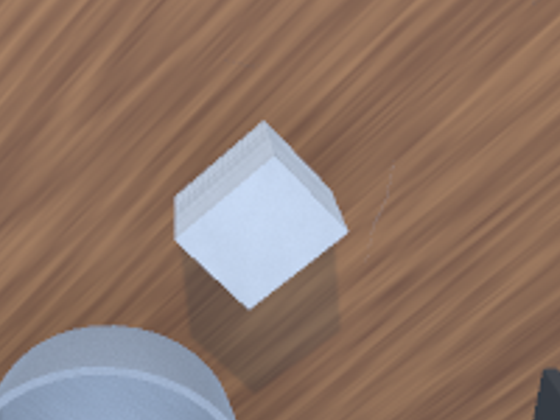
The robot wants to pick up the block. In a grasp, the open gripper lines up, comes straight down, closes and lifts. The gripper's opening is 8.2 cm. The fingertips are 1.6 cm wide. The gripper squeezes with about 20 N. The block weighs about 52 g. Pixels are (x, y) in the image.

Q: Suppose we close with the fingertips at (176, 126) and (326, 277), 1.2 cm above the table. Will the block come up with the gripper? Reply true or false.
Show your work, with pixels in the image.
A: Way in: clear.
The fingers overlap it by 2.3 cm from their tips.
Width at the pads: 3.7 cm
Once gripped, the pads press on it head-on.
Weight: about 52 g
Center of mass: (256, 213), 0.1 cm horizontally from the middle of where it's gripped
The pads can hold that.
Answer: true
